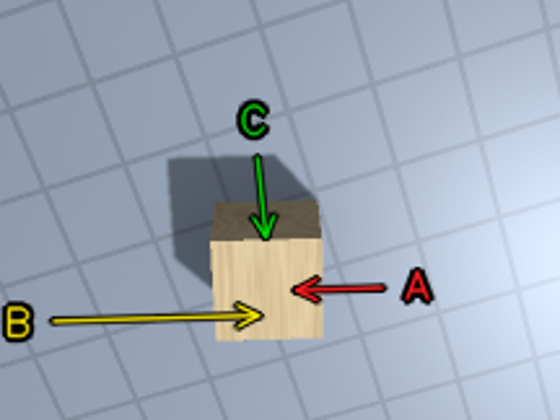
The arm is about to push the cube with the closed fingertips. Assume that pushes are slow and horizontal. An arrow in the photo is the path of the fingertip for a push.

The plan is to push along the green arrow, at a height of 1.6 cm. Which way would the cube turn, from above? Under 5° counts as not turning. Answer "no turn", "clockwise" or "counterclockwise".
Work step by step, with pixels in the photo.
The push goes from (257, 157) to (265, 237).
In the photo, it goes mostly down.
The center of mass is at (267, 268).
The push's line passes through the center of mass.
Pushing down, through the center of mass, slides it with almost no turn.
Answer: no turn
